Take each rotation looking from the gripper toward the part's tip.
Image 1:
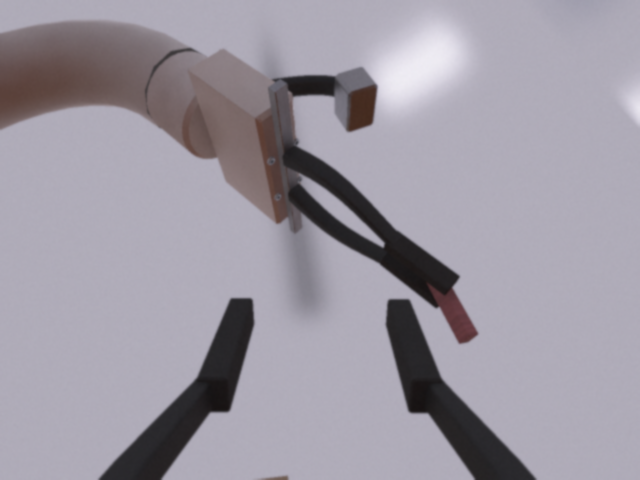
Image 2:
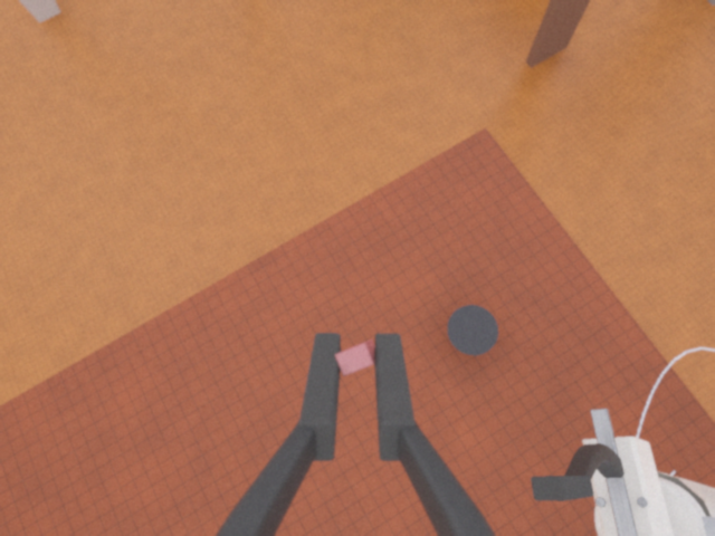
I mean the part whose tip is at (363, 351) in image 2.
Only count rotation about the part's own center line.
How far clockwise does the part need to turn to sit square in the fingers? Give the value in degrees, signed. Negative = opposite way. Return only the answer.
21.9
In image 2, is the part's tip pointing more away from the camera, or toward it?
Away
